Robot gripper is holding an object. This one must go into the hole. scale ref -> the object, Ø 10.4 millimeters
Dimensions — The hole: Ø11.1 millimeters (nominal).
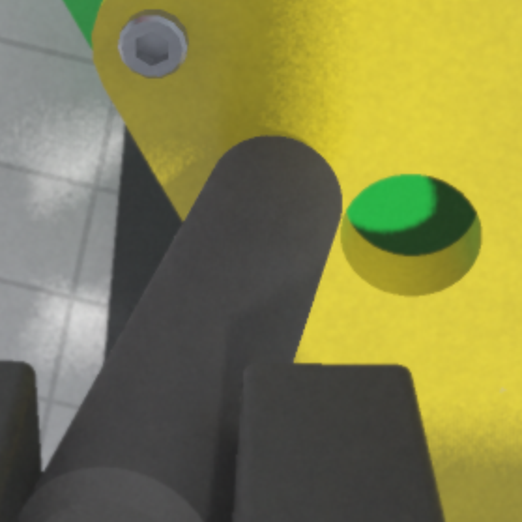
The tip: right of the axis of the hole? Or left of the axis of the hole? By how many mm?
Left, 10.6 mm
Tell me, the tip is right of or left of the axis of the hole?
Left
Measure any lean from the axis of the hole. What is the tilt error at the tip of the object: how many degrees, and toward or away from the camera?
8° away from the camera
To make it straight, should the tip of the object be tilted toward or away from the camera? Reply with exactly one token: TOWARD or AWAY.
TOWARD
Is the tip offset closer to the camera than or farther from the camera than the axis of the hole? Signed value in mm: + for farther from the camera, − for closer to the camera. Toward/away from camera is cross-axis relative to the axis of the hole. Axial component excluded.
-4.9
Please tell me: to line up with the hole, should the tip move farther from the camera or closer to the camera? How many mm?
Farther, 4.9 mm
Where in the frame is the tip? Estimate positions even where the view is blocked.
(276, 195)
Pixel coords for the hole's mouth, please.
(410, 236)
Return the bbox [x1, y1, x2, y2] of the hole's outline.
[340, 173, 482, 296]
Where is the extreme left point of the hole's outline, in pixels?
(340, 230)
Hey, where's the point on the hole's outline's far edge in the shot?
(404, 296)
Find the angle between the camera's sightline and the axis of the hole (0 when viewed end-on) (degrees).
30°
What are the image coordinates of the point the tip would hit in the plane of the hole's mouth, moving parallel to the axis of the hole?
(280, 171)
